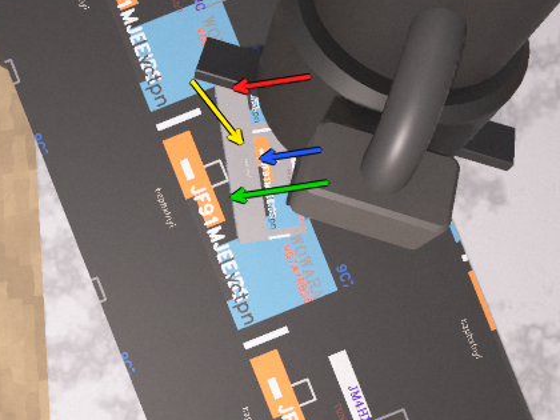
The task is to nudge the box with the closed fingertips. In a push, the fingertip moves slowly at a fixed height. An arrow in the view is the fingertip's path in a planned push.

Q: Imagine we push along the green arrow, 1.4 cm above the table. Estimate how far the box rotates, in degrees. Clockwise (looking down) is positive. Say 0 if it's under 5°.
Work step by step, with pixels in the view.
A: The push goes from (326, 182) to (233, 197).
In the view, it goes mostly left.
The center of mass is at (258, 158).
The push's line passes below the center of mass.
Pushing left, below the center of mass, turns it clockwise.
Answer: 28
